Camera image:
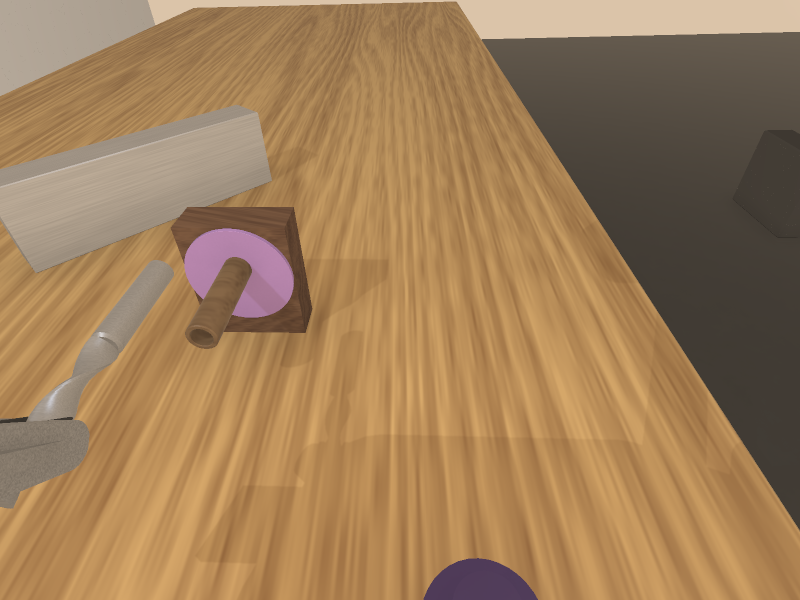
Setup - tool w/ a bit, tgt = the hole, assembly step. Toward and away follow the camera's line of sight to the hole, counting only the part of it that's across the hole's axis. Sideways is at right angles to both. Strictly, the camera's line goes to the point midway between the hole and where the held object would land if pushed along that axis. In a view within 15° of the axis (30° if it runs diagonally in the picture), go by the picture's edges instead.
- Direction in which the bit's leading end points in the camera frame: [0.04, -0.63, 0.77]
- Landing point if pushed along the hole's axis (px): [170, 256]
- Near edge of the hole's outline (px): [206, 331]
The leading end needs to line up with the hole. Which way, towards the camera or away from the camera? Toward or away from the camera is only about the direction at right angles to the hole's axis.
Away
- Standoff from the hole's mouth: 6.6 mm
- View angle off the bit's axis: 45°
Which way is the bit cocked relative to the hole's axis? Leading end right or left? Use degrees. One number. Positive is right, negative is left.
0
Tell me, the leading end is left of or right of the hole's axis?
Left
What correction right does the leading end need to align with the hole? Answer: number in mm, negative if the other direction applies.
21.6
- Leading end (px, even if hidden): [161, 269]
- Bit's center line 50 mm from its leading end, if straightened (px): [64, 400]
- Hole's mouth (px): [201, 337]
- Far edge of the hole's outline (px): [197, 344]
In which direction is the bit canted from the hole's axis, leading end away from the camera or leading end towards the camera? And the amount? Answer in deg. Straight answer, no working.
0°
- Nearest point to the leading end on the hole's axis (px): [194, 351]
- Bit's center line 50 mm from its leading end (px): [64, 400]
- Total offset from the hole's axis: 35.4 mm
